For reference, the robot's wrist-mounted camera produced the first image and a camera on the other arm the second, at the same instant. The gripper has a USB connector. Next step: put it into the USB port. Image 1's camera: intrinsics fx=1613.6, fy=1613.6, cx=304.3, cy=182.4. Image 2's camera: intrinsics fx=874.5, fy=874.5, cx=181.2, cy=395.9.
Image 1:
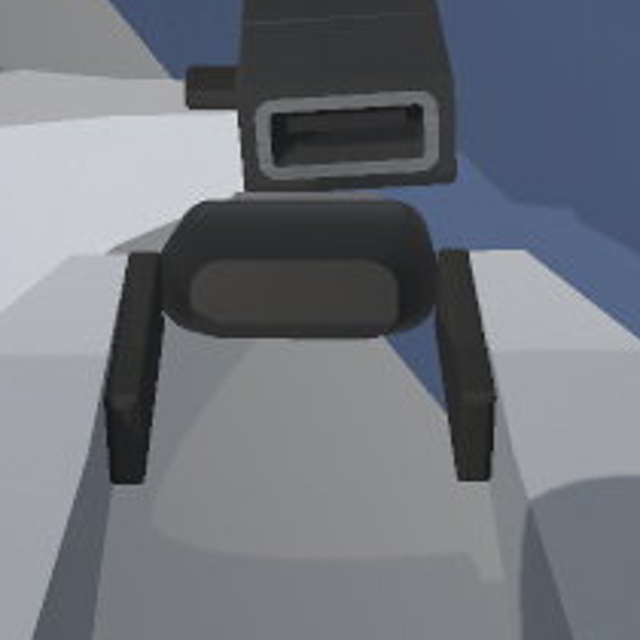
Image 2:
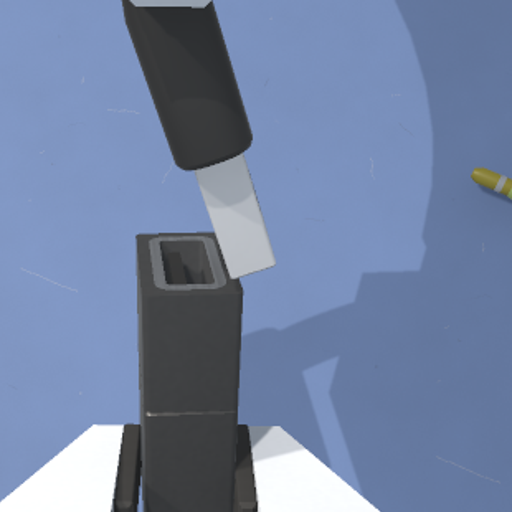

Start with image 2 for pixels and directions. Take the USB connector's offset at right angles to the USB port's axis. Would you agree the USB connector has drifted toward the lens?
Yes
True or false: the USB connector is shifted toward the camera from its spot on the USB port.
True
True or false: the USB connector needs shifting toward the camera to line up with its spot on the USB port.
False
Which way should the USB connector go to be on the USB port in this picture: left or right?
left
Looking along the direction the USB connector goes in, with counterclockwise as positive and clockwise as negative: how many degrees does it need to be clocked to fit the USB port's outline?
3°
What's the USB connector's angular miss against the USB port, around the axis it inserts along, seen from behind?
3 degrees clockwise
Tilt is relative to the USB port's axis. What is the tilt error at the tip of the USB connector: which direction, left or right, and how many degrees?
Right, 19°
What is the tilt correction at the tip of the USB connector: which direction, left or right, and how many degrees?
Left, 19°
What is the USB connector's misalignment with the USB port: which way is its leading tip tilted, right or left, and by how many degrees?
Right, 19 degrees
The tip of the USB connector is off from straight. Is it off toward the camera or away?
away
